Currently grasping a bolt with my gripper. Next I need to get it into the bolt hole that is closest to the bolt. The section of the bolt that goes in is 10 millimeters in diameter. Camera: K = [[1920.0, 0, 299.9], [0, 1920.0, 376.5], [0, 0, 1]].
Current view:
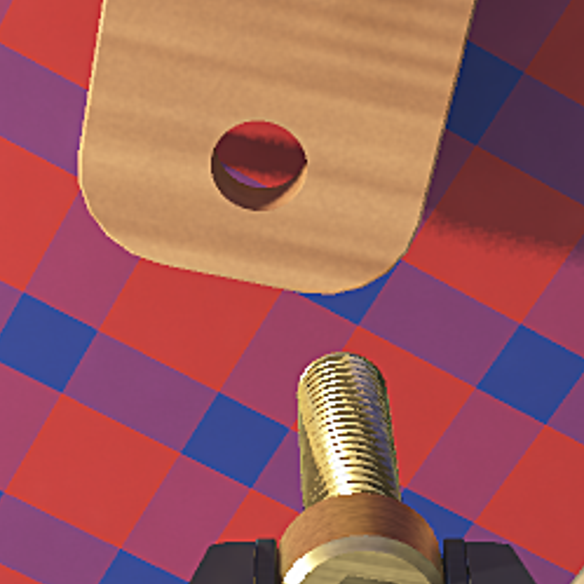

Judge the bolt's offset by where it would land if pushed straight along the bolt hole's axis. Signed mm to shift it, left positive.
11.6 mm

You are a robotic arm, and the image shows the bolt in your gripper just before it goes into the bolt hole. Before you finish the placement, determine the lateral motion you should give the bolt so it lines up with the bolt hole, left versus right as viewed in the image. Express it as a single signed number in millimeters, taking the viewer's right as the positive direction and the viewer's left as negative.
-11.6 mm

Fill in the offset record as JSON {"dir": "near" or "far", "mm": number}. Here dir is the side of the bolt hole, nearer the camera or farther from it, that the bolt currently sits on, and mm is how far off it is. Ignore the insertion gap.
{"dir": "far", "mm": 18.2}

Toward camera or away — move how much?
18.2 mm toward the camera.

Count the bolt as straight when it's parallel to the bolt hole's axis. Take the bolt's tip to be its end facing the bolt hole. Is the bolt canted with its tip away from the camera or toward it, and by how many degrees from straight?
Tip away from the camera, 1.5°

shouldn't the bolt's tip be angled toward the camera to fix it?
yes

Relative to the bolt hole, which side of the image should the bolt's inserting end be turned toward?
Right

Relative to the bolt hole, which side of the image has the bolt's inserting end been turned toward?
Left

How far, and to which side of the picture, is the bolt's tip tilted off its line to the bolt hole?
3.6° to the left
